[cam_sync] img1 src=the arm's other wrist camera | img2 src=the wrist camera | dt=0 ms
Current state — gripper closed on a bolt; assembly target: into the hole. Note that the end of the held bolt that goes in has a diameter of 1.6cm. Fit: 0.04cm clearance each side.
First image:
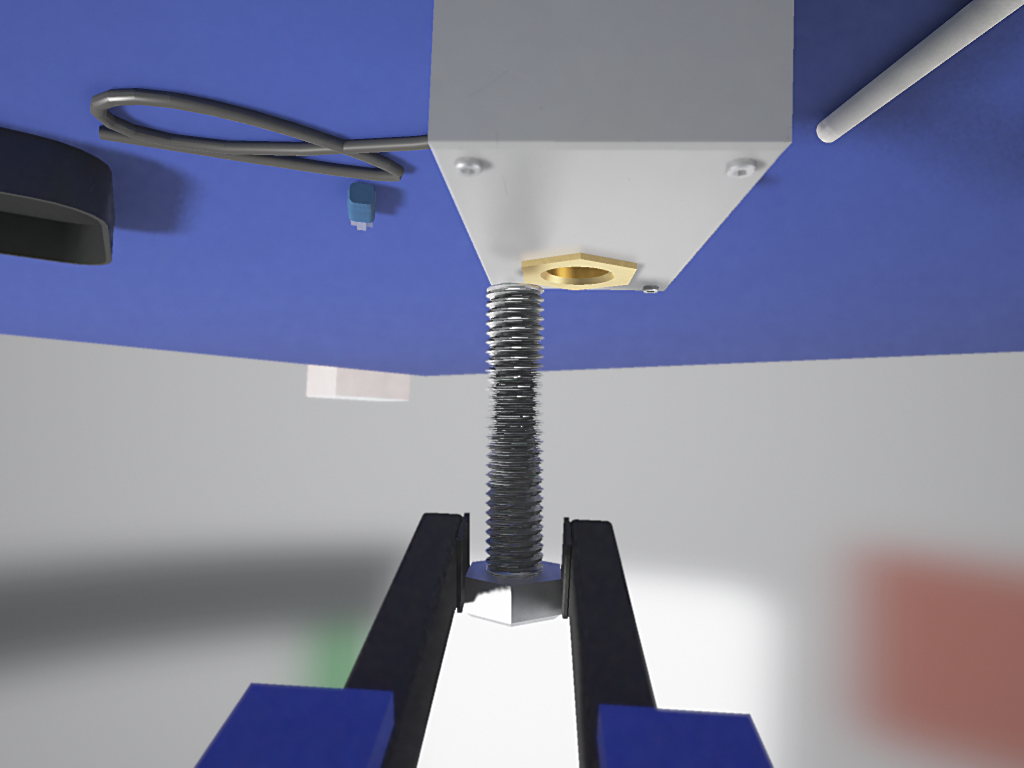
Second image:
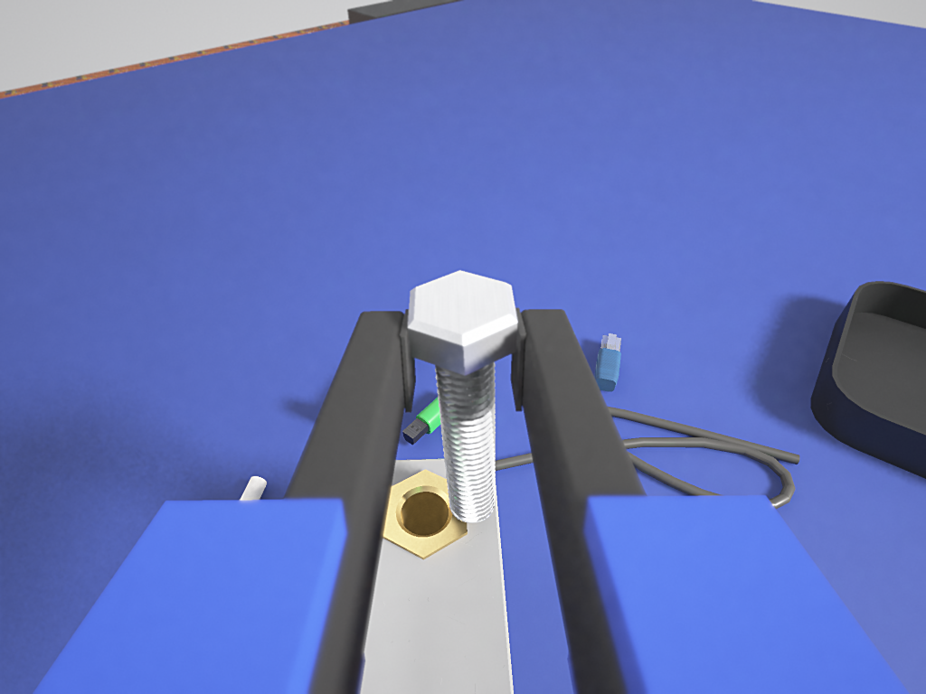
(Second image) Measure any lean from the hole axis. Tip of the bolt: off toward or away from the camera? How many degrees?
Toward, 2°
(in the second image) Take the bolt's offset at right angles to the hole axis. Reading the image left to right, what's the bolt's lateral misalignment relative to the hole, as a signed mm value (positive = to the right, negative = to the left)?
+16.7 mm
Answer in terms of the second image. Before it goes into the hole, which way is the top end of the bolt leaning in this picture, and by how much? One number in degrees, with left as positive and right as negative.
2°
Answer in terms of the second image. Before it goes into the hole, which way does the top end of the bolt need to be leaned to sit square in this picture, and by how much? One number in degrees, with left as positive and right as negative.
-2°
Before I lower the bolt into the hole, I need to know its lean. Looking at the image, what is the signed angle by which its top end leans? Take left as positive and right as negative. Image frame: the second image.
2°
